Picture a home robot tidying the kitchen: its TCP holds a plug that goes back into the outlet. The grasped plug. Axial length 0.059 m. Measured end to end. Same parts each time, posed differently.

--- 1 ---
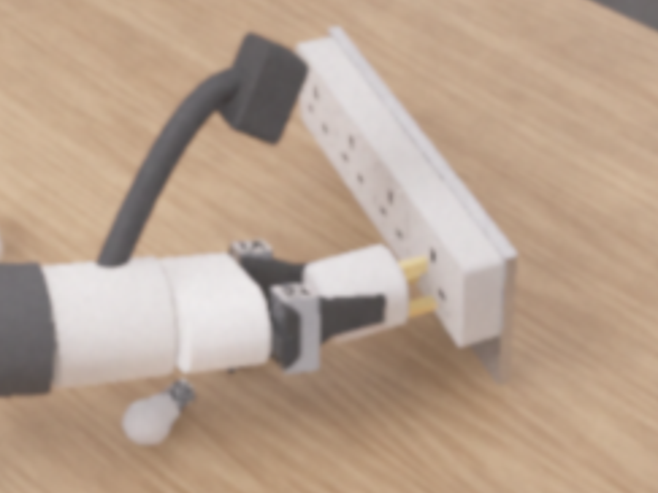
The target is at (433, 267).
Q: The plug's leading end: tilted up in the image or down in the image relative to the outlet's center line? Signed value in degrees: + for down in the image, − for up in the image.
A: 0.0
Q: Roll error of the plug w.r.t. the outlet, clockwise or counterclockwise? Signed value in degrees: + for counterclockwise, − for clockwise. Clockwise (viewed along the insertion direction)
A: -2.1

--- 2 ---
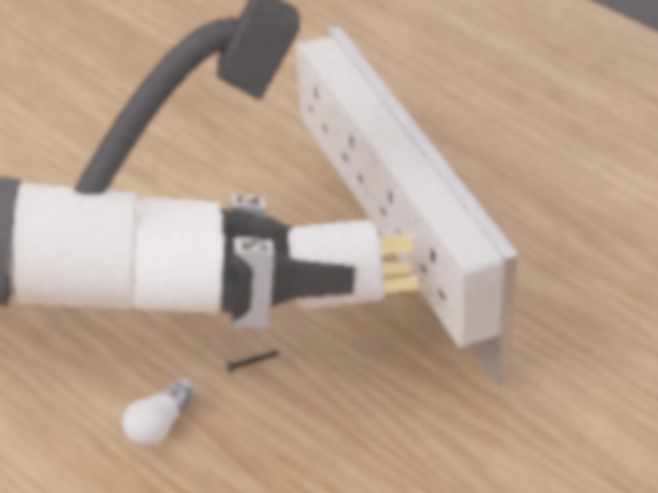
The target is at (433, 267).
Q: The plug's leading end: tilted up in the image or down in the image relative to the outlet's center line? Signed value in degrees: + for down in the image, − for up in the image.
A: 9.9
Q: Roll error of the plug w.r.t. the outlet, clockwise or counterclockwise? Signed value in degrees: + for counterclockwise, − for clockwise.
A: 18.8

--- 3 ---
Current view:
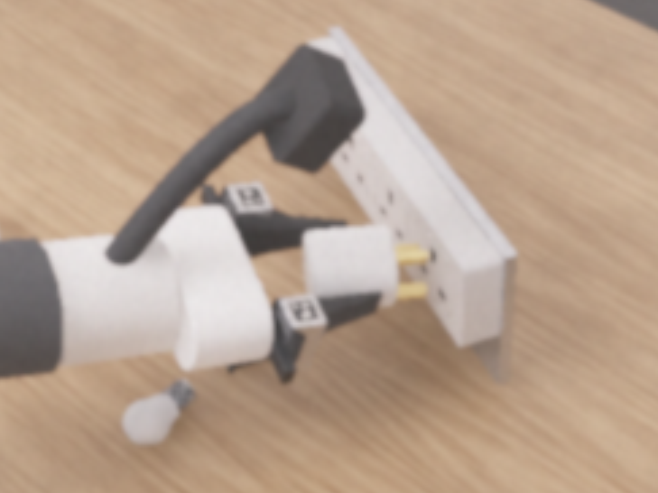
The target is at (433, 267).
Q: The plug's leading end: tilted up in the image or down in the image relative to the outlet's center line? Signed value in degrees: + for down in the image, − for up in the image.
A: 10.8
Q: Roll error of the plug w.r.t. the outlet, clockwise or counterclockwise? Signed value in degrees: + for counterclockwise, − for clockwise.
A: -28.5

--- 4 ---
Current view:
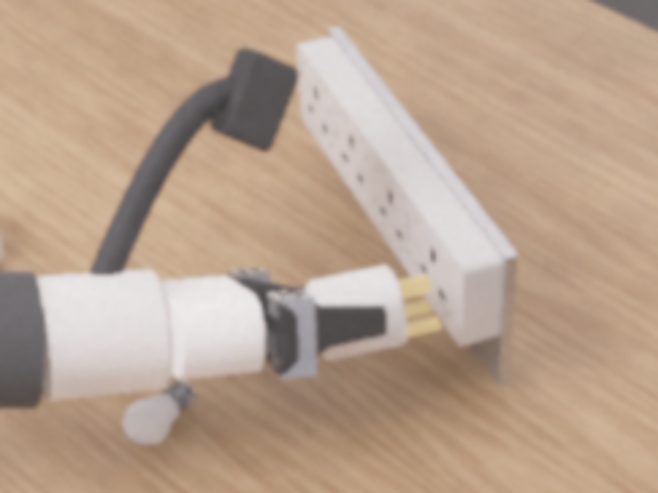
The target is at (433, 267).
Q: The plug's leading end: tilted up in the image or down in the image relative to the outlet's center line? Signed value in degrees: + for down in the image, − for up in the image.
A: 4.3
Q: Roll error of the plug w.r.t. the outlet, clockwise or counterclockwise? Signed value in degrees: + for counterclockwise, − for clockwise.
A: 18.1

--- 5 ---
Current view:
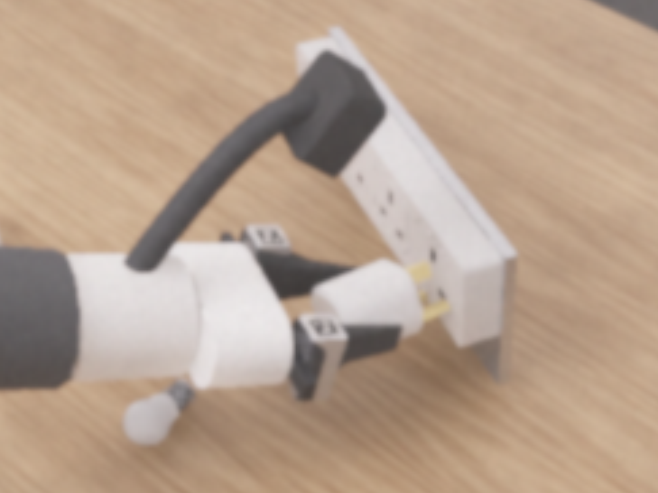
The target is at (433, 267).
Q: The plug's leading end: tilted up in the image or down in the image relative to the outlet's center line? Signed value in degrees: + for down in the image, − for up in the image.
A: -6.2
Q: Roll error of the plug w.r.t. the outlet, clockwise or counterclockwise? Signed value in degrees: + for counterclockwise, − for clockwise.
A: 22.6

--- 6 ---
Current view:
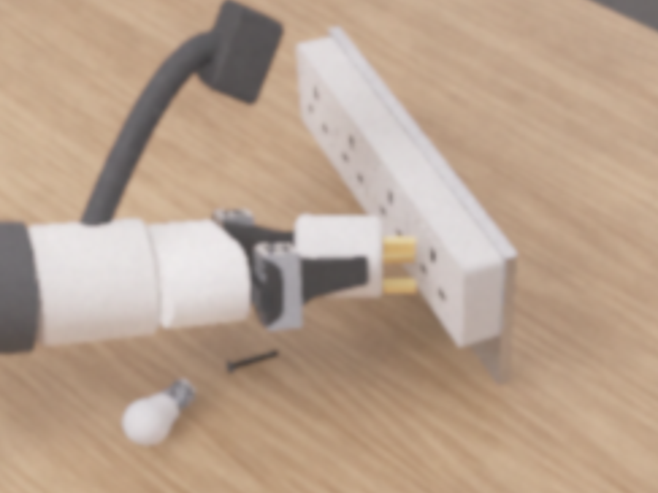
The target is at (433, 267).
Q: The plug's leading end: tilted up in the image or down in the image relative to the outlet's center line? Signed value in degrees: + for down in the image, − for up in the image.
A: 16.0
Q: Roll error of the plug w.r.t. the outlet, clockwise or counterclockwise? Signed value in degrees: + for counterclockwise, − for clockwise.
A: -3.1

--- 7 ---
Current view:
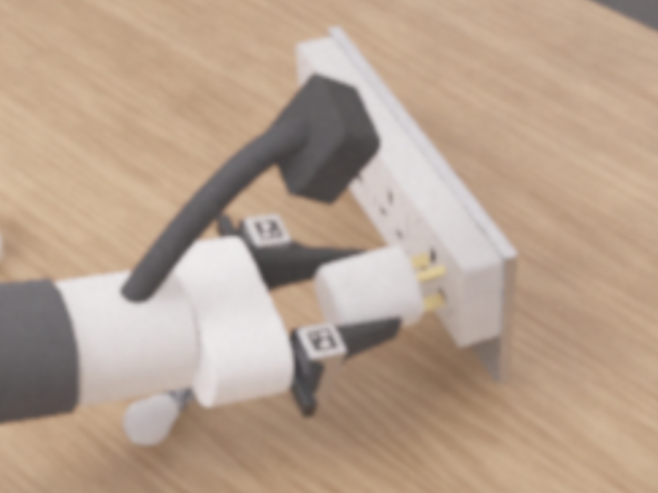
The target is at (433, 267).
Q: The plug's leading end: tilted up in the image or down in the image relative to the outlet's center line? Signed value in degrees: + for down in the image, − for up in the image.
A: -0.5
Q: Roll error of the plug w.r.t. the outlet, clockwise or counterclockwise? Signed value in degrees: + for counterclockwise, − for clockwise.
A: -36.7
